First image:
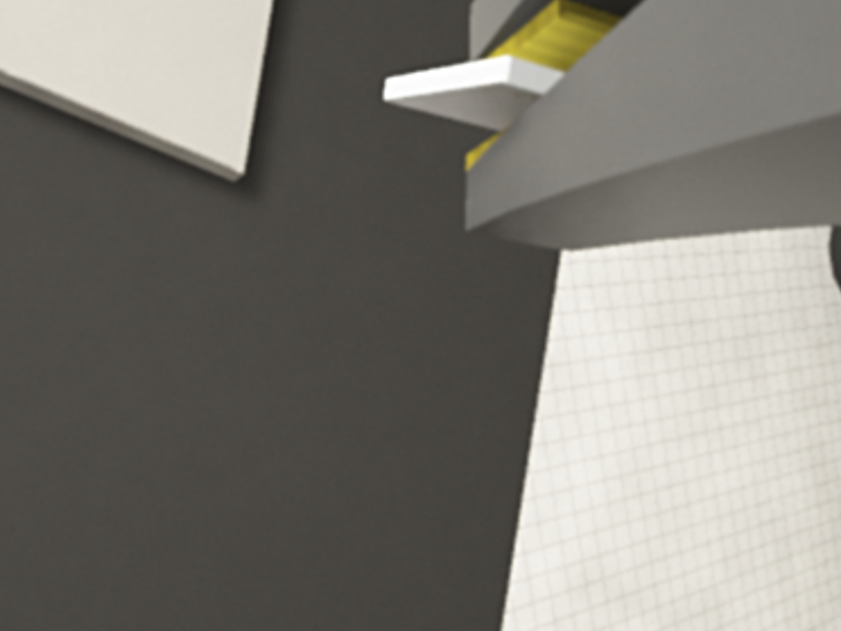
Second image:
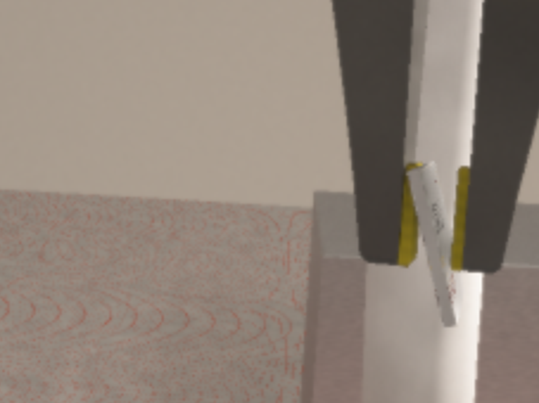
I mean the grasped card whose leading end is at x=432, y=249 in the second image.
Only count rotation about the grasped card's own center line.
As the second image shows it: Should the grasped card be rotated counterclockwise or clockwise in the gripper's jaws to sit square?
Clockwise
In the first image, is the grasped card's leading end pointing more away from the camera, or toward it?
Away
